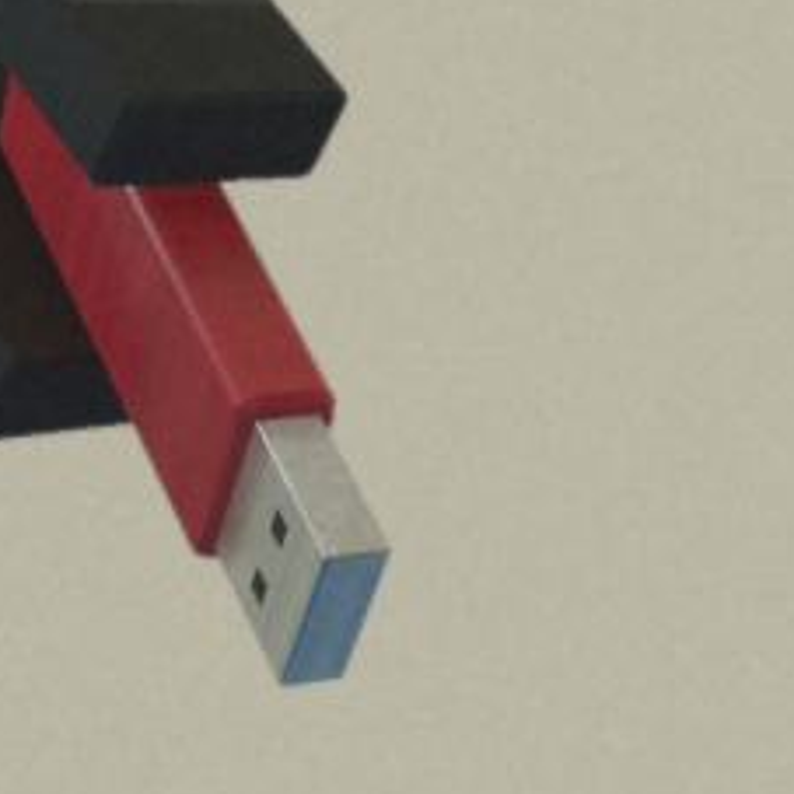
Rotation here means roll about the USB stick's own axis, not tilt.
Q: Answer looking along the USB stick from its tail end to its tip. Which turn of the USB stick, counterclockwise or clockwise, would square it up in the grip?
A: Counterclockwise
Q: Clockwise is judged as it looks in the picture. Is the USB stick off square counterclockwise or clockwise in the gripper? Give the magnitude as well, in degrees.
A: 10 deg counterclockwise
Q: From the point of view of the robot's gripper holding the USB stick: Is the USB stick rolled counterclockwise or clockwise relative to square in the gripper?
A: Clockwise
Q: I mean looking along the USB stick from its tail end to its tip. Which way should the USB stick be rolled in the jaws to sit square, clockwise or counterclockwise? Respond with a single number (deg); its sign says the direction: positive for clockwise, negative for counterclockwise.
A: -10
